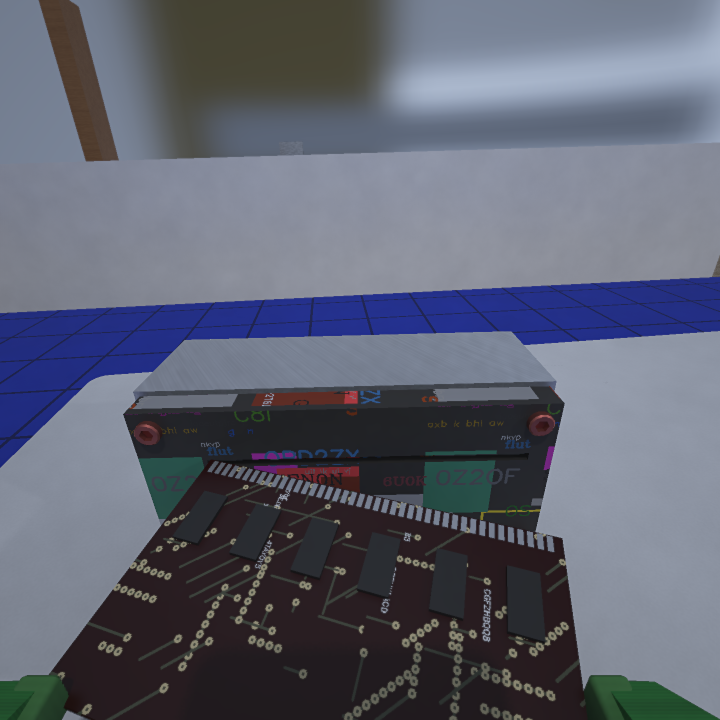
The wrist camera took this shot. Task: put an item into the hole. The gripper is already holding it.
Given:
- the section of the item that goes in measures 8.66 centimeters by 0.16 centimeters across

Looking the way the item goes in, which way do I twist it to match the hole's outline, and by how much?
Counterclockwise, 2°
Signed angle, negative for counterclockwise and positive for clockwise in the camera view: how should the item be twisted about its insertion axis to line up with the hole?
-2°
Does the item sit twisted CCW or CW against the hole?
It sits twisted 2° CW.
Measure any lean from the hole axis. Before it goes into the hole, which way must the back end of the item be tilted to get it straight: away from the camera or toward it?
The back end must be tilted 9° toward the camera.
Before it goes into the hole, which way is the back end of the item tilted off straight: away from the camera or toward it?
The back end is tilted 9° away from the camera.
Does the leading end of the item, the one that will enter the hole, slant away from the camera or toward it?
toward
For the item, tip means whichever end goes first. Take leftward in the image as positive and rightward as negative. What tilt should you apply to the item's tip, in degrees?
16°
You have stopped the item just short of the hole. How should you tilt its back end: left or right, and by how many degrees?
Right, 16°
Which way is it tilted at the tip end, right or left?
right
